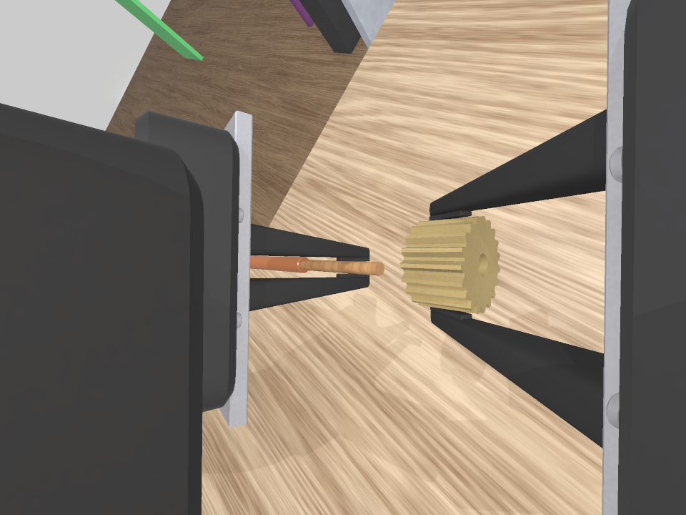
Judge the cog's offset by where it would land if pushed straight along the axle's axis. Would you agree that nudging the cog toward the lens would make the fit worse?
Yes

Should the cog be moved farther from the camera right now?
Yes

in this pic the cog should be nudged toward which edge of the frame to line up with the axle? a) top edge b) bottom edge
b

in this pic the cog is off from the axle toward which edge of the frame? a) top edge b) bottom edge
a

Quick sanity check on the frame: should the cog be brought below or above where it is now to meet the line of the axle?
Below
